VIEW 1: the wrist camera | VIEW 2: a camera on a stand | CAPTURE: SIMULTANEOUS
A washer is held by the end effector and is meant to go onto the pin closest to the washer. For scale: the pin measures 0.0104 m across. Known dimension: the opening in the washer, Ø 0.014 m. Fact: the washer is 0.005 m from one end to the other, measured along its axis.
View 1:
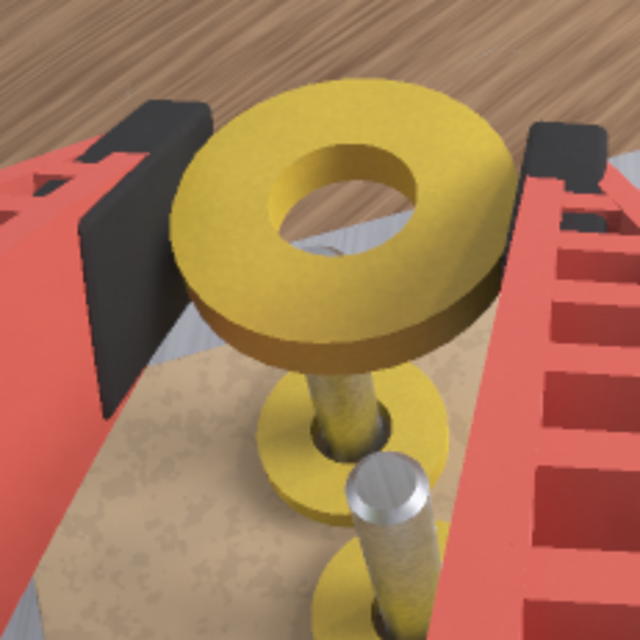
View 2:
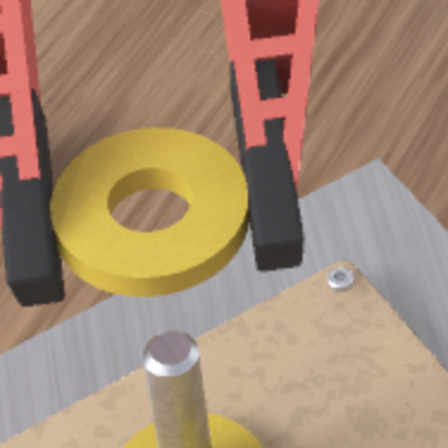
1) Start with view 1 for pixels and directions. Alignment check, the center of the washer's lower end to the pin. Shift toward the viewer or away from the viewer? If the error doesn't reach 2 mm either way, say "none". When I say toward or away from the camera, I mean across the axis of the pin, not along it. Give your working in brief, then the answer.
View 1: lower end at [349, 234], pin at [385, 482]
View 2: lower end at [152, 220], pin at [170, 348]
Let g be the gap along the axis, d the offset away from view 1's camera, and s the offset to the right in view 1
s ≈ 1.2 mm
In view 1 it looks 23.6 mm out along the axis: 0.48 g + 0.88 d - 0.01 s = 23.6
In view 2 it looks 21.3 mm out along the axis: 0.61 g - 0.76 d - 0.22 s = 21.3
Solving: g = 41.0 mm, d = 4.5 mm
Final answer: toward
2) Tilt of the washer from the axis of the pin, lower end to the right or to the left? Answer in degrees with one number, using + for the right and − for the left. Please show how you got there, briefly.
Lower end at [349, 234]
10 mm back along its center line: [335, 160]
If it were straight, that would be at [337, 160]
The difference has a component of 1.5 px to the left
At about 11.19 px/mm, that's 1.5 / 11.19 = 0.1 mm
Its back end leans asin(0.1 / 10) = 1° that way, so its lower end points to the right
Final answer: 1
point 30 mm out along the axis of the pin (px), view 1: [356, 340]
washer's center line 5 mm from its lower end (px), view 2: [149, 200]
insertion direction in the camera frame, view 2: [0.05, 0.74, 0.67]
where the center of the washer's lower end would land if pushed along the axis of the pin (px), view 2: [174, 369]
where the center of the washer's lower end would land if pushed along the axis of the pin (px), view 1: [388, 448]
